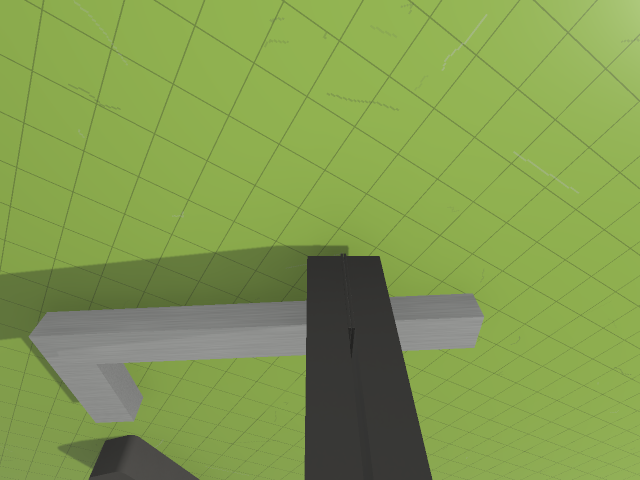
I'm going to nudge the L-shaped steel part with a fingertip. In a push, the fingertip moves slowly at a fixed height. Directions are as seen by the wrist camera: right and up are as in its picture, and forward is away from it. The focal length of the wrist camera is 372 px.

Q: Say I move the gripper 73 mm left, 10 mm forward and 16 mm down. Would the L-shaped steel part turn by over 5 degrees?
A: No.
